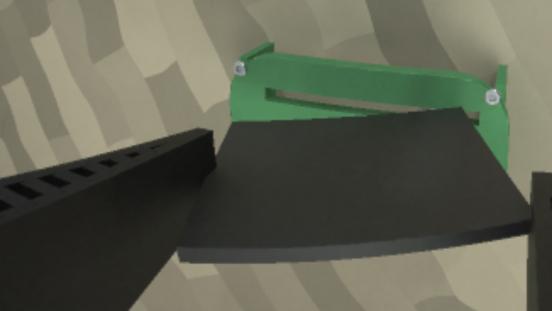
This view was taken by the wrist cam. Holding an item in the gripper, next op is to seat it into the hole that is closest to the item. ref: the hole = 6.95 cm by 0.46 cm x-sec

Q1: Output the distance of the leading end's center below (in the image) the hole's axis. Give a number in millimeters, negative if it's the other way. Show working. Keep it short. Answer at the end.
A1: Leading end at (347, 122), hole at (367, 108)
Gap along the axis ≈ 10.9 mm
Pushed straight in, it lands at (357, 109)
Its miss has a component of 2.0 px down in the image
Scale that way ≈ 2.99 px/mm
Offset = 2.0 / 2.99 = 0.7 mm
Answer: +0.7
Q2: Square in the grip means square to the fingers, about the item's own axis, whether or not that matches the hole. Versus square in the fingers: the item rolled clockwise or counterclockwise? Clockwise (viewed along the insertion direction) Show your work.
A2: Across its leading end, its midline runs from (233, 126) to (461, 111)
Square in the fingers, that would run from (232, 117) to (461, 121)
So it's rolled about 5° counterclockwise
Answer: Counterclockwise
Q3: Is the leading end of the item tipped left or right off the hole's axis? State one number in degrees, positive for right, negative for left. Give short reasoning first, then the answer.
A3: Leading end at (347, 122)
50 mm back along its center line: (353, 202)
If it were straight, that would be at (281, 202)
The difference has a component of 69.1 px right
At about 4.4 px/mm, that's 69.1 / 4.4 = 15.7 mm
Its rear end leans asin(15.7 / 50) = 18° that way, so its leading end points left
Answer: -18
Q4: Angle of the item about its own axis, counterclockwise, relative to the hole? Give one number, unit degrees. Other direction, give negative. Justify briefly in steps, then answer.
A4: Across its leading end, its midline runs from (233, 126) to (461, 111)
Matched to the hole, that would run from (232, 117) to (461, 120)
So it's rolled about 5° counterclockwise
Answer: +5
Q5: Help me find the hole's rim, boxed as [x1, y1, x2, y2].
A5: [264, 87, 479, 125]
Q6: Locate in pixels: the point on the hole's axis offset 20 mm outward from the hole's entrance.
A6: (348, 132)
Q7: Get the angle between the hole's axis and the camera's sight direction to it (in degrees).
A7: 26°
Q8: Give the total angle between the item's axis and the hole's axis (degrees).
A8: 18°
